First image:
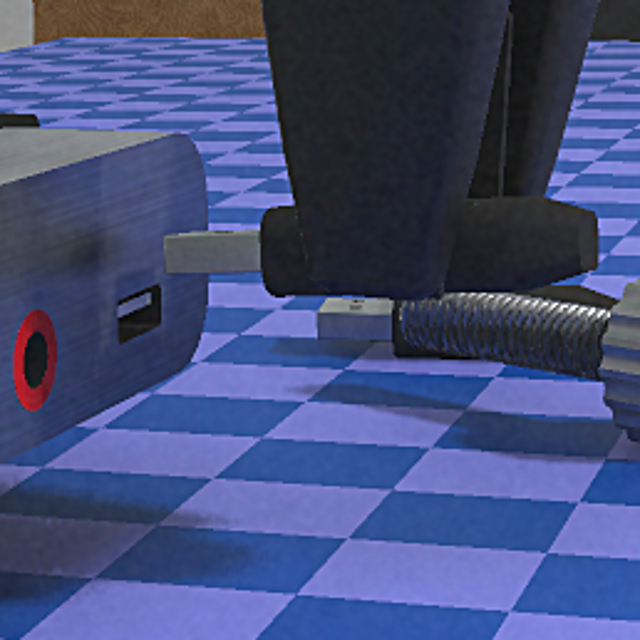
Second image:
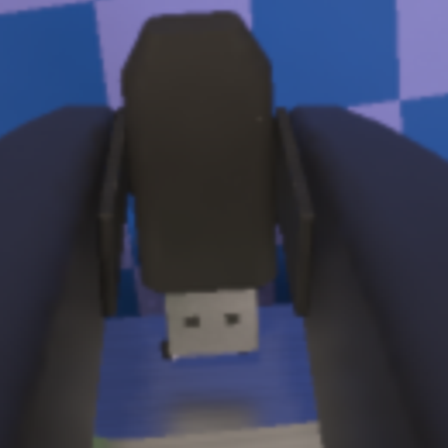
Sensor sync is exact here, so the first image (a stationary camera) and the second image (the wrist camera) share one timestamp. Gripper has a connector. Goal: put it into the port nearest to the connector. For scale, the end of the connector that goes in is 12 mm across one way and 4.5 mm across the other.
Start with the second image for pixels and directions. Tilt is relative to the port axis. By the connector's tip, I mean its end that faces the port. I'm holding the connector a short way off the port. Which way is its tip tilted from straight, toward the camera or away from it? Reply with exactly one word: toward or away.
away

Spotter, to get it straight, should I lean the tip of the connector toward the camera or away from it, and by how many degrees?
Toward the camera, 4.2°

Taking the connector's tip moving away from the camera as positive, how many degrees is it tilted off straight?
4.2°

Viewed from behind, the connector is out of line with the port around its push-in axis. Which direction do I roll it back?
Counterclockwise

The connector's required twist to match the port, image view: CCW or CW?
CCW

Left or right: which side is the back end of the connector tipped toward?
Left

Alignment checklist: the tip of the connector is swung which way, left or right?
right

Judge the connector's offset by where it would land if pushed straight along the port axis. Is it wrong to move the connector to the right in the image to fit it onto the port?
Yes

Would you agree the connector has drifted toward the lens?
Yes
